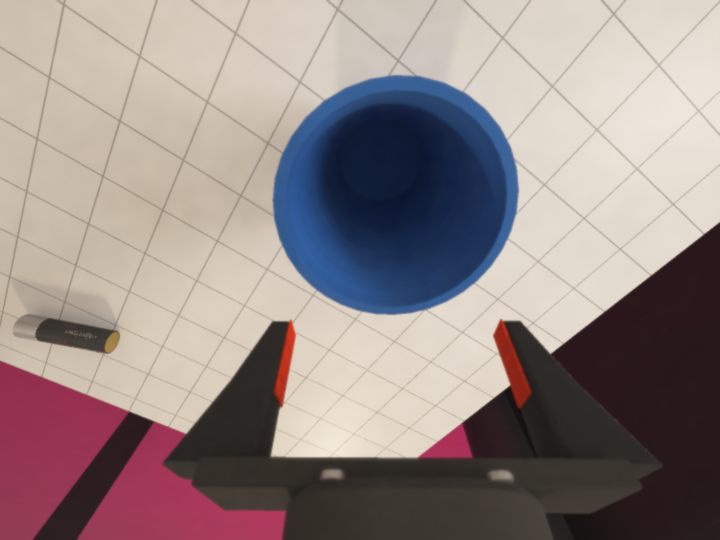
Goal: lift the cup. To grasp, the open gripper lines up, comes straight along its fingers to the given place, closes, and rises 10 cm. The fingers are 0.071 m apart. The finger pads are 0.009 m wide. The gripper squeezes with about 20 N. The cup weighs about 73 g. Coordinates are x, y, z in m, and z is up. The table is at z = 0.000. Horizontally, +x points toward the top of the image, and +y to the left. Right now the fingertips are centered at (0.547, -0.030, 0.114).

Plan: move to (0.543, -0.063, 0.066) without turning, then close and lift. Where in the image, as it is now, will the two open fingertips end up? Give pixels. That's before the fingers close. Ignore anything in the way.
(379, 273) and (525, 272)

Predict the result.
The fingers miss it, and close on air.

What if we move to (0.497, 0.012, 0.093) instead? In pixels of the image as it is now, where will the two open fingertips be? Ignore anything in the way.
(225, 383) and (372, 383)

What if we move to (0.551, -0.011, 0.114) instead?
(239, 318) and (444, 317)
